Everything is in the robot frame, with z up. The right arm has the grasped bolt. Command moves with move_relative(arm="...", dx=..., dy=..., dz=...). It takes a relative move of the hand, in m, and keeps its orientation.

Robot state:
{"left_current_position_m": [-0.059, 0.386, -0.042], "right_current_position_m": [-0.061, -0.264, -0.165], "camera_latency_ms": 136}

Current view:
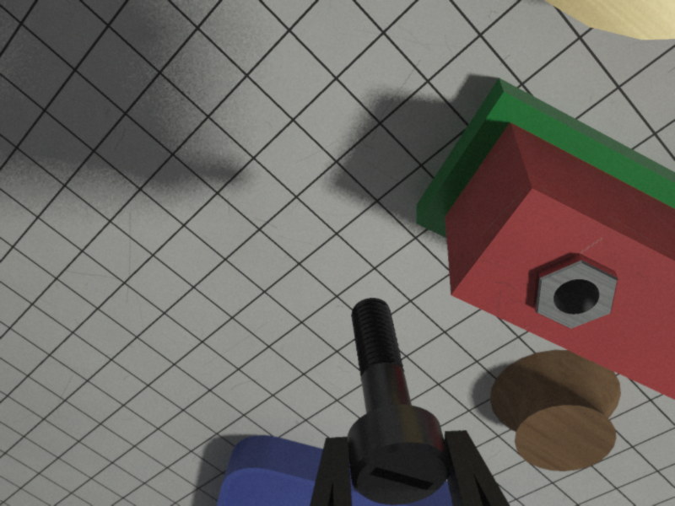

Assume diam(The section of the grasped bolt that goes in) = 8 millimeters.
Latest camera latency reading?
136 ms

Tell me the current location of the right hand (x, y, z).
[-0.061, -0.264, -0.165]
